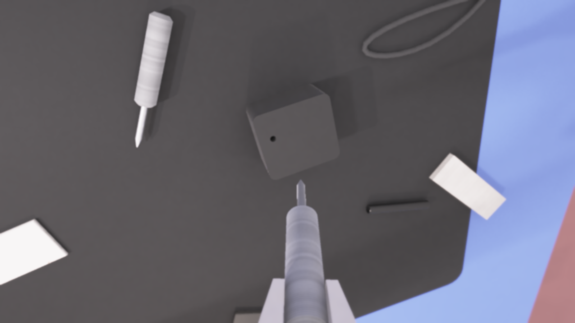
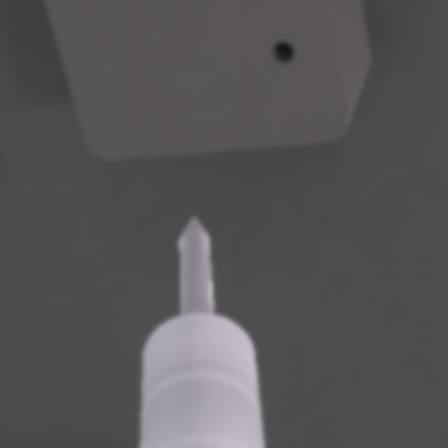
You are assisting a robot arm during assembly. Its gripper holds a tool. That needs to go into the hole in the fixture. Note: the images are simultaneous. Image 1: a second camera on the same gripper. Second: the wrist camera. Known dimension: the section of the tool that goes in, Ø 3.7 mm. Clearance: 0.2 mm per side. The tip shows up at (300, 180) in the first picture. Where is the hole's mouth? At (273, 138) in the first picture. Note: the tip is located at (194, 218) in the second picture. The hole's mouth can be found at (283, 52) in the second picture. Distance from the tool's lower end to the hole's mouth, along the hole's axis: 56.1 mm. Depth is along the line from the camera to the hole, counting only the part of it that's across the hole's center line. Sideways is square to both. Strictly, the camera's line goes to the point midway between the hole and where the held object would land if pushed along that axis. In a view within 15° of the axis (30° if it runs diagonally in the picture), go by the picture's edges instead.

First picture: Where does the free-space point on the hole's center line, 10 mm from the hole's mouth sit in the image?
(276, 144)
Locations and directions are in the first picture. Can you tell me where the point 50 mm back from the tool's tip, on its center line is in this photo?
(303, 253)
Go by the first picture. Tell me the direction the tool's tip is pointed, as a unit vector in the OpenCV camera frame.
[0.02, -0.45, 0.89]
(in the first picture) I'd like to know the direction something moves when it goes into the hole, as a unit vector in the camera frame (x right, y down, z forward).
[-0.27, -0.43, 0.87]
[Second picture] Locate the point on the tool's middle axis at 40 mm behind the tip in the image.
(201, 417)
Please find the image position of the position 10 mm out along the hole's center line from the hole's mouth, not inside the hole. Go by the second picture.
(270, 75)
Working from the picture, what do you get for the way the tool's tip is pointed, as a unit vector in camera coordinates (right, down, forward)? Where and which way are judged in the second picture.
[0.02, -0.45, 0.89]
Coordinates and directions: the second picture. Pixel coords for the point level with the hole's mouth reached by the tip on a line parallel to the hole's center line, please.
(279, 56)
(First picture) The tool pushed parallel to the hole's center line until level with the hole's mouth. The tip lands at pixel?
(273, 137)
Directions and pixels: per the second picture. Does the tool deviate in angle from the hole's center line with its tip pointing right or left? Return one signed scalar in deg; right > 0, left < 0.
-15
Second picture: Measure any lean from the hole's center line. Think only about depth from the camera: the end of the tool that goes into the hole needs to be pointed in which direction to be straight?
Toward the camera
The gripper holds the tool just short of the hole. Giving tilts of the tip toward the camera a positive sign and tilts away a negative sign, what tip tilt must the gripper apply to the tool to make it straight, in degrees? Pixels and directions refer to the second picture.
+7°
